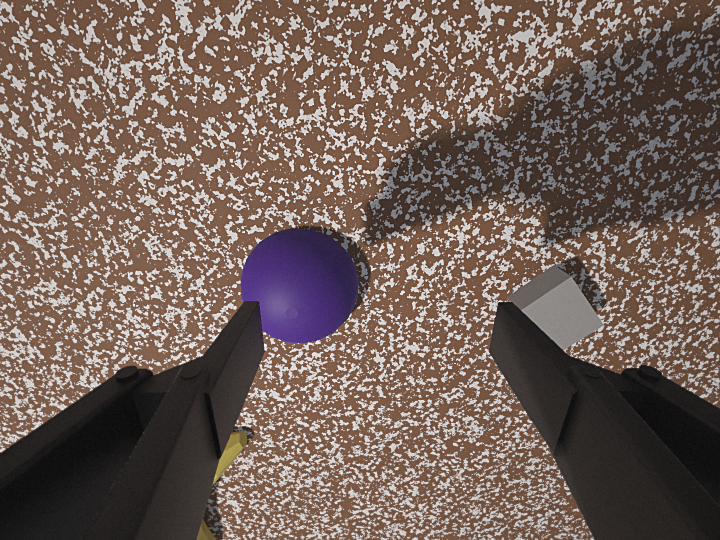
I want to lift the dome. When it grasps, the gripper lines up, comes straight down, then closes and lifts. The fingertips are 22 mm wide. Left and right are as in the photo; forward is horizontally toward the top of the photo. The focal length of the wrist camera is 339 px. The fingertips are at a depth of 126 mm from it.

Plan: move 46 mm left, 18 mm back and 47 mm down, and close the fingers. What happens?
It slips out of the fingers as they lift.
